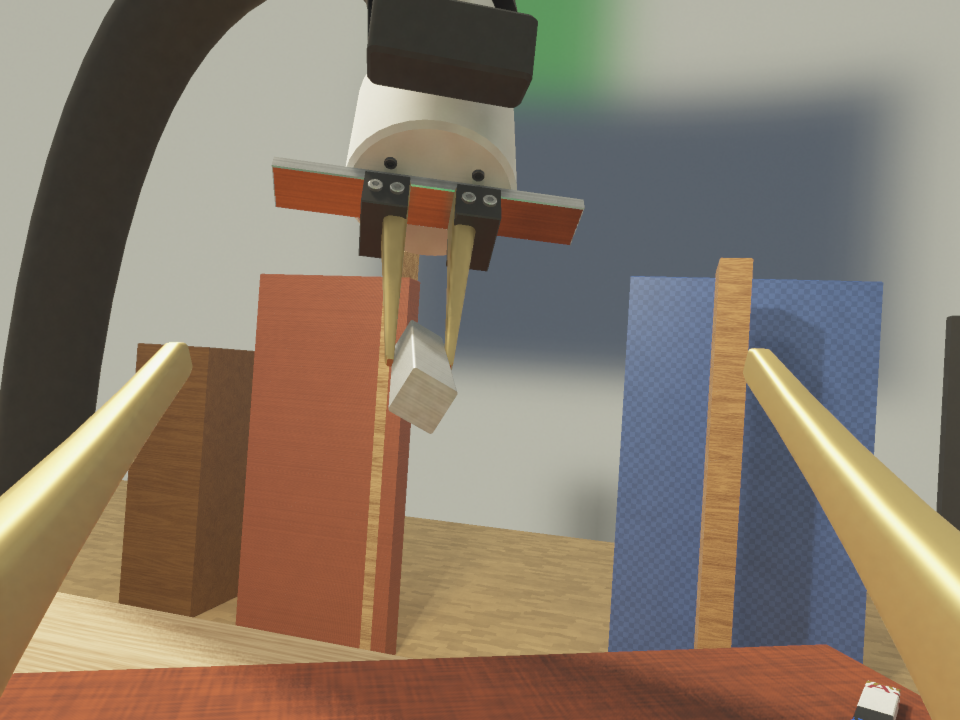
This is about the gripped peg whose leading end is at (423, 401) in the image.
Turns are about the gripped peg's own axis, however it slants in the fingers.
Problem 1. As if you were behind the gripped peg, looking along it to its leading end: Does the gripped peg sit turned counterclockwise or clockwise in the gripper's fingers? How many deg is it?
25° counterclockwise
